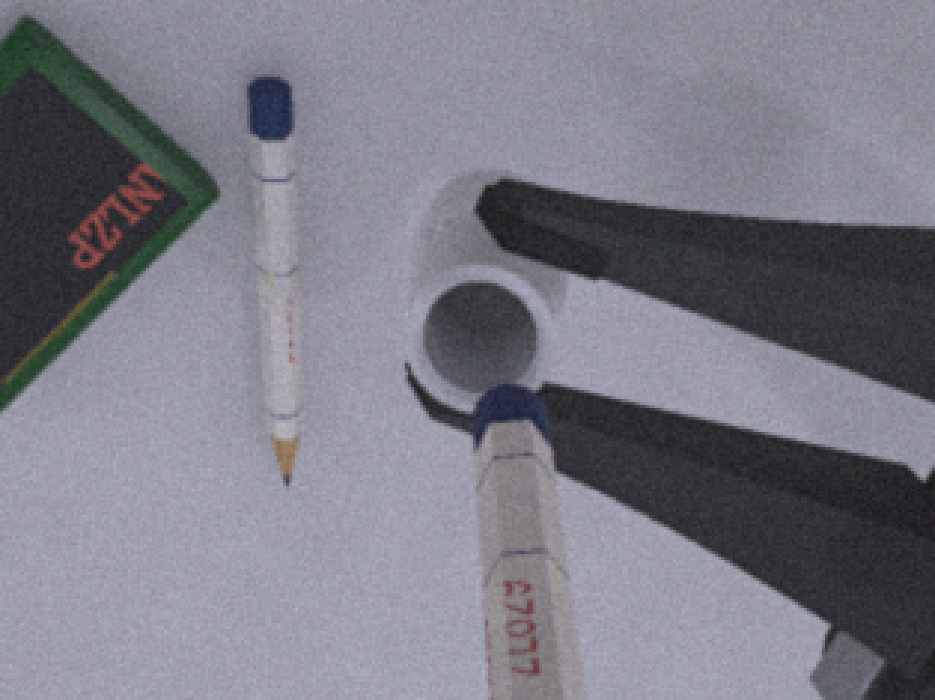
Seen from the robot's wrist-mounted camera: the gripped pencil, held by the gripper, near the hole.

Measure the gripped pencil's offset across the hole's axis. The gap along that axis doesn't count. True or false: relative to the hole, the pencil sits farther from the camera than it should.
True
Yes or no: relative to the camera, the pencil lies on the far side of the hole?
Yes
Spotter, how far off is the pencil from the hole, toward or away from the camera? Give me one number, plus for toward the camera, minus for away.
-8.2 mm
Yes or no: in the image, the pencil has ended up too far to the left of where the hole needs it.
No
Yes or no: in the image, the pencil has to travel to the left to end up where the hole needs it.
Yes
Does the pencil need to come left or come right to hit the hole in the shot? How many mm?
Left, 5.5 mm
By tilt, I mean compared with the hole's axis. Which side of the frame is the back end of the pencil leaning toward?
Right
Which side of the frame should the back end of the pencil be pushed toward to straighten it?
Left
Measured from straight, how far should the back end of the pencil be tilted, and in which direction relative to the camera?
3°, toward the camera
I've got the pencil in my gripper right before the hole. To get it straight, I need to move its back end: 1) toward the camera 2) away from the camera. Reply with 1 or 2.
1
